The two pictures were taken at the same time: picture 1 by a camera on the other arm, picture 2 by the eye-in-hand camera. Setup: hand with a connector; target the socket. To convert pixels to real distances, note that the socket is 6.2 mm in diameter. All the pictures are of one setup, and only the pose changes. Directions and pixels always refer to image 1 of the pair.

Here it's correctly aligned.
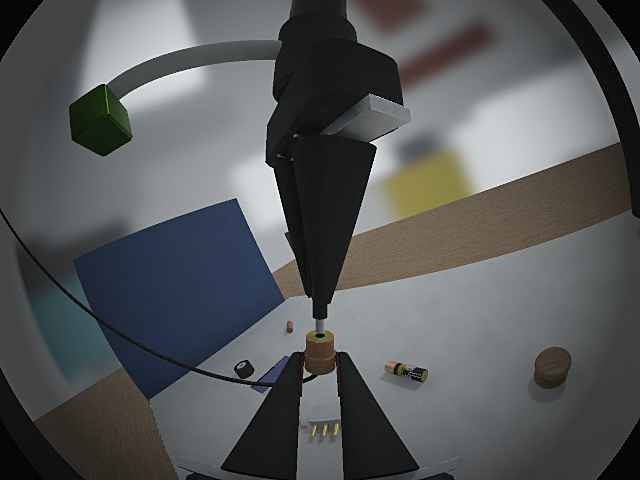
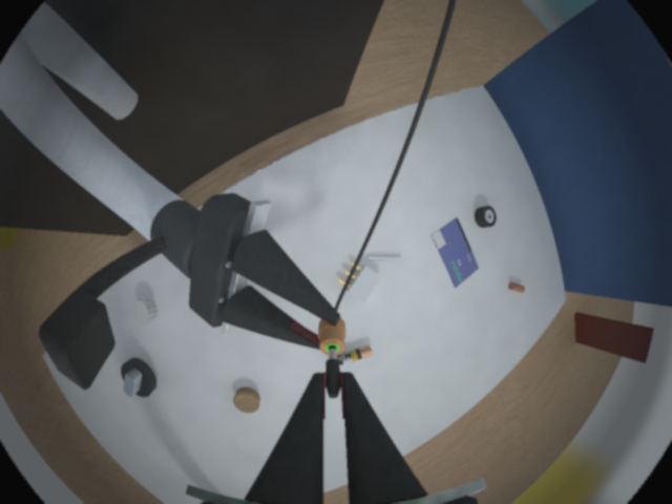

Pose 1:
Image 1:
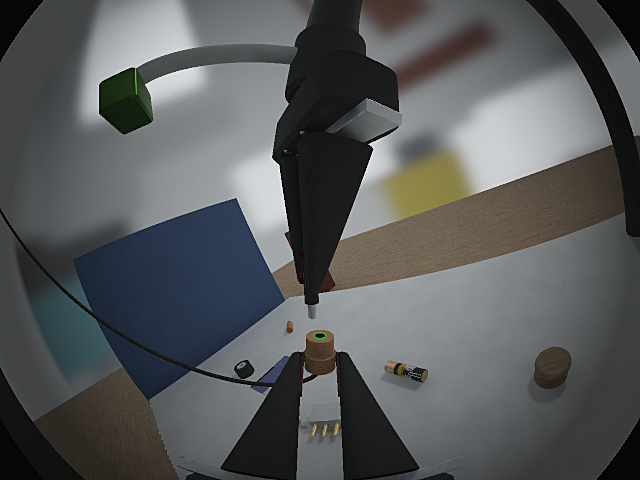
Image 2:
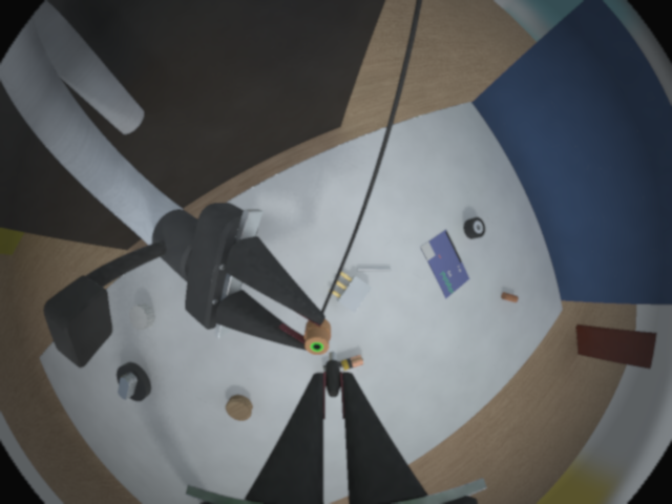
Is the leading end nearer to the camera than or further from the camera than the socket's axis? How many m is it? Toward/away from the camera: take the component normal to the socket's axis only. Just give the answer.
0.0099 m further
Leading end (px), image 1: [312, 318]
